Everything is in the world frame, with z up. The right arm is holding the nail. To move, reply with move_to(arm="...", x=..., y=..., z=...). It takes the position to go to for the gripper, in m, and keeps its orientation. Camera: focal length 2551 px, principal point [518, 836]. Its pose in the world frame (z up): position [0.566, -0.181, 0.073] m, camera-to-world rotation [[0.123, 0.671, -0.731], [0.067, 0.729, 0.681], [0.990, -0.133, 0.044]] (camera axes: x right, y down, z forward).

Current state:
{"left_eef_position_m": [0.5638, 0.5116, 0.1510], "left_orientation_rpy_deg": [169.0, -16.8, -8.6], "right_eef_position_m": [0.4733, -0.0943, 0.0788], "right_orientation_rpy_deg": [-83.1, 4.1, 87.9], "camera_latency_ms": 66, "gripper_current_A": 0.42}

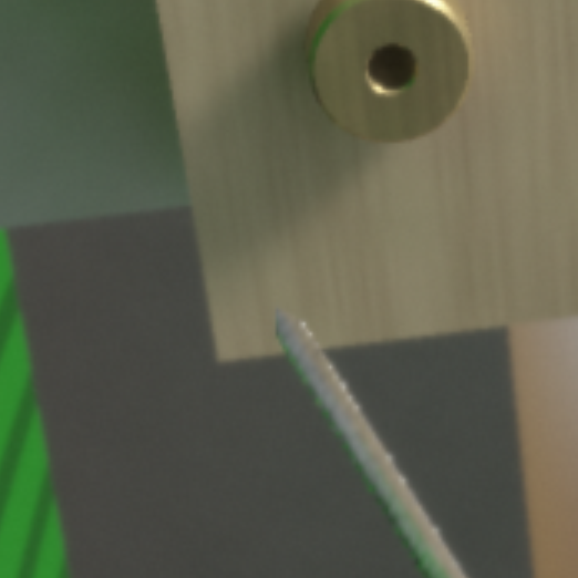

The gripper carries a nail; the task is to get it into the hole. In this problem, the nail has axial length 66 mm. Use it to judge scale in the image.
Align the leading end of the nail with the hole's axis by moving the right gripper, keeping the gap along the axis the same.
move_to(arm="right", x=0.4733, y=-0.0992, z=0.0888)
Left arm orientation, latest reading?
[169.0, -16.8, -8.6]
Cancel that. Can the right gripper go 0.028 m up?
move_to(arm="right", x=0.4733, y=-0.0943, z=0.1068)
